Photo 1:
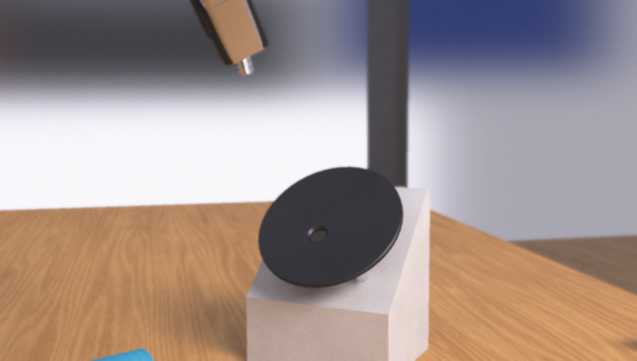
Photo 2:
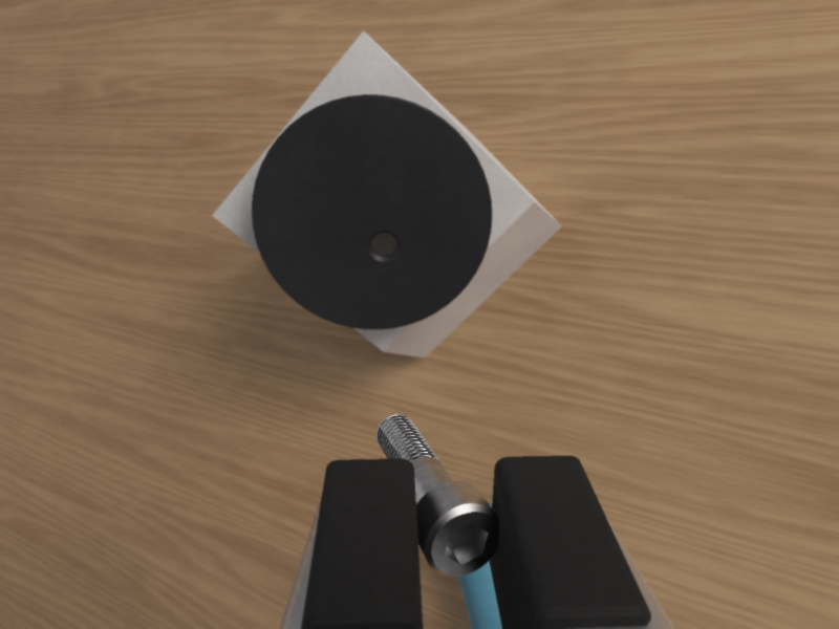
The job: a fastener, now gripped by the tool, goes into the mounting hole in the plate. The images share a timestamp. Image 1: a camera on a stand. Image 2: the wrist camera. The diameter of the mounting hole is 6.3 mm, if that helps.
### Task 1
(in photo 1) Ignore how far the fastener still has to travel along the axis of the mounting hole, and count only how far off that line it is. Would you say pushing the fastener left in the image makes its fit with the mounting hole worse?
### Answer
No

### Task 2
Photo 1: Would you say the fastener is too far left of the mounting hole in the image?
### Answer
No

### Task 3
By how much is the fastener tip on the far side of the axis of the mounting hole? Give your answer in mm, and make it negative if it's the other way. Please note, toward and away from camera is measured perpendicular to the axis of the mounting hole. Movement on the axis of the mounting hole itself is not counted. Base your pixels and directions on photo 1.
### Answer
-2

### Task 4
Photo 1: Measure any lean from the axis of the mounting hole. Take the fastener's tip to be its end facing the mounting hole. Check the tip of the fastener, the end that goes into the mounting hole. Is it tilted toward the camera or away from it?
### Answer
Away from it

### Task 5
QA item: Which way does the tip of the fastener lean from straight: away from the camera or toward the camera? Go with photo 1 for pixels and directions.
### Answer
The tip leans 16° away from the camera.
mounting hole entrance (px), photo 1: (317, 233)
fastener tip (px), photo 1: (245, 70)
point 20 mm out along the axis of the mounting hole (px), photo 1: (300, 200)
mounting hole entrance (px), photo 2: (384, 246)
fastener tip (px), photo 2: (394, 431)
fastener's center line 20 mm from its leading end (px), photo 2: (454, 525)
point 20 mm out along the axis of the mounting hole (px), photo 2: (383, 274)
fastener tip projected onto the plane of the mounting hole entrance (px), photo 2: (392, 235)
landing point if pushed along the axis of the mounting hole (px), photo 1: (325, 234)
